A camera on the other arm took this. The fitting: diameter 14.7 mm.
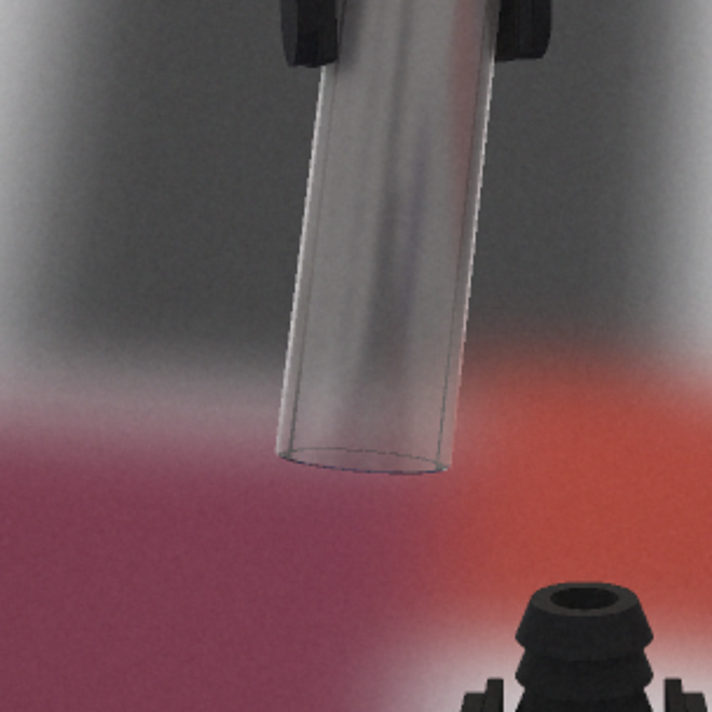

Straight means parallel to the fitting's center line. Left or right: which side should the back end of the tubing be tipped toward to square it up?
Left
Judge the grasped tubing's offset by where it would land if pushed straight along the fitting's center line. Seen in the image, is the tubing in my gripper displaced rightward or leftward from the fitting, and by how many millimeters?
Leftward, 22.8 mm
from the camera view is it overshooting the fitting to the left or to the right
to the left
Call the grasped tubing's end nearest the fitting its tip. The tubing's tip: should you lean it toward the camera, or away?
away
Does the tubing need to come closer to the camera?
No.
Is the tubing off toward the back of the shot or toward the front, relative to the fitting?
Toward the front
